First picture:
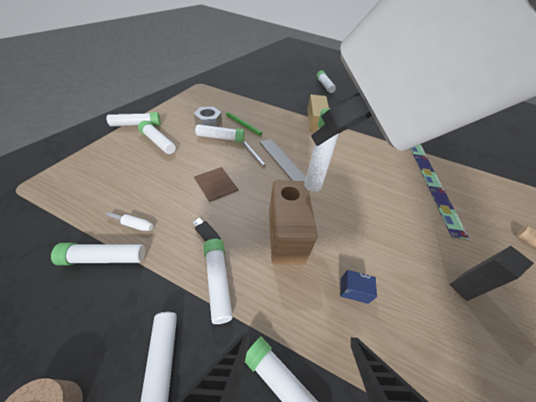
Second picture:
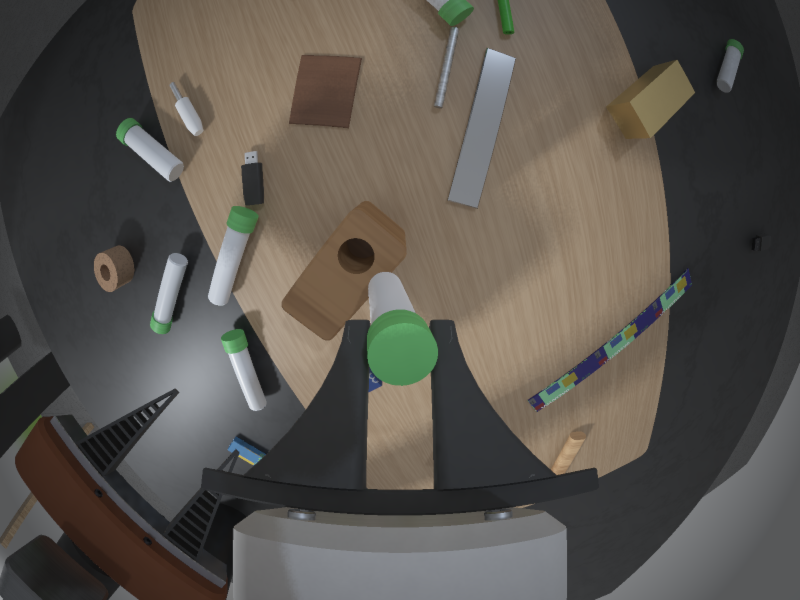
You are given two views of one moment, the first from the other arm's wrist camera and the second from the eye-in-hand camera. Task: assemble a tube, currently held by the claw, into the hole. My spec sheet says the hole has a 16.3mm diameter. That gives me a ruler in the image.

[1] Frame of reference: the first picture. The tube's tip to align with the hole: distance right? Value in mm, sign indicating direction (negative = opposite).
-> -16.4

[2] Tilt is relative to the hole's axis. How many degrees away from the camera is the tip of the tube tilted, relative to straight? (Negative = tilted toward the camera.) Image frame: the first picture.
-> -8°

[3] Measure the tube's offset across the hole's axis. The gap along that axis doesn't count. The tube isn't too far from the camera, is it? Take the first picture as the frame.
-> Yes, it is.

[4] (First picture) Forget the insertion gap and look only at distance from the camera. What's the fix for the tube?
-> Move it toward the camera.

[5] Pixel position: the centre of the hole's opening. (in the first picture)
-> (290, 193)

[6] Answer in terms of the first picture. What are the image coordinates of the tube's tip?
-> (312, 186)

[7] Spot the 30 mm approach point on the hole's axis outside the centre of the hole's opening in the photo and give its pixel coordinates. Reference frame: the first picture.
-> (296, 166)

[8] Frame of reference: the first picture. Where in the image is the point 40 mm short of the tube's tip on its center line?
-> (325, 142)

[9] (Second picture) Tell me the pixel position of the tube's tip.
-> (385, 287)

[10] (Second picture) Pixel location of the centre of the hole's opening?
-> (355, 256)

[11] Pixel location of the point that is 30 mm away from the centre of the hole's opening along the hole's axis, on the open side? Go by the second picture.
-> (344, 278)

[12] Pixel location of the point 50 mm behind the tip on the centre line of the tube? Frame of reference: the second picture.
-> (398, 337)

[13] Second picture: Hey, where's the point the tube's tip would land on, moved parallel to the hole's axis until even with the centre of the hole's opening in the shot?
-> (385, 280)

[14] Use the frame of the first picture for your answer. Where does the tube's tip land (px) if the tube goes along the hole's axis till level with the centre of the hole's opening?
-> (310, 194)
